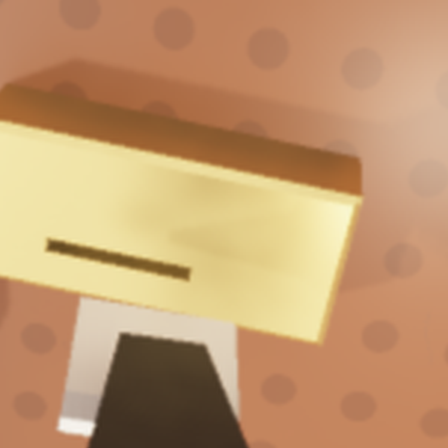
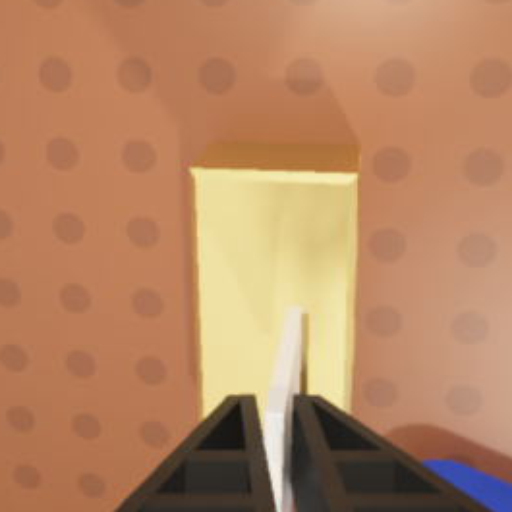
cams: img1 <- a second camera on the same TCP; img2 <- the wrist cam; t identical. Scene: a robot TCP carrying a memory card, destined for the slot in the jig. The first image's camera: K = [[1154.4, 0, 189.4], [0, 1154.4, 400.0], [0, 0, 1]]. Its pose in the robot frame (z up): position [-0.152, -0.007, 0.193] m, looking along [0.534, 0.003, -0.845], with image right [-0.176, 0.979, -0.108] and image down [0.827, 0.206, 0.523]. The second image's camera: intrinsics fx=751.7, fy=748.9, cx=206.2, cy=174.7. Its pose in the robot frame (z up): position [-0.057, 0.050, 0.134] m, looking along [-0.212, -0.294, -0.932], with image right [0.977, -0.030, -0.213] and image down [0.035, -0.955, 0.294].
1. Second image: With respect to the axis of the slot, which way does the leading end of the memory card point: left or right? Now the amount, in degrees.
left, 1°
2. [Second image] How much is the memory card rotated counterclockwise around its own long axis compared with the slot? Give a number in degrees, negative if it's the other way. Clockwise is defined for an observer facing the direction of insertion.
-1
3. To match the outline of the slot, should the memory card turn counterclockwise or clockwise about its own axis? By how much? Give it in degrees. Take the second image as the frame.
counterclockwise, 1°
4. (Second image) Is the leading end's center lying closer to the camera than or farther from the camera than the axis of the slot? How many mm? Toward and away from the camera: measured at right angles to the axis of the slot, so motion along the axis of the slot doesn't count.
closer, 8.7 mm
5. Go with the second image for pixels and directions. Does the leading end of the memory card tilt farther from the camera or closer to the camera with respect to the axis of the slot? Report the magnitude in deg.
farther, 6°
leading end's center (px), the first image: (157, 315)
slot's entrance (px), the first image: (118, 259)
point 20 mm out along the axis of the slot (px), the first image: (96, 315)
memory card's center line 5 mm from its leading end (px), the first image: (156, 332)
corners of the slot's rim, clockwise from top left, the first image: (46, 237), (191, 267), (189, 281), (44, 251)
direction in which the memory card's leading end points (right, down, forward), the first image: [0.01, -0.57, 0.82]
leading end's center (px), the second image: (292, 381)
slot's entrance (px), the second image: (300, 376)
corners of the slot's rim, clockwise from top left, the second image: (293, 311), (309, 313), (307, 436), (292, 435)
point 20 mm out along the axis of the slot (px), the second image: (287, 449)
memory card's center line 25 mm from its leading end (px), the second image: (277, 477)
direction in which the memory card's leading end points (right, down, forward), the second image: [0.18, -0.19, 0.96]
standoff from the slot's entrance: 15.7 mm
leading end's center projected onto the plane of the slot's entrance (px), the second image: (302, 330)
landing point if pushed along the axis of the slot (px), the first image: (169, 271)
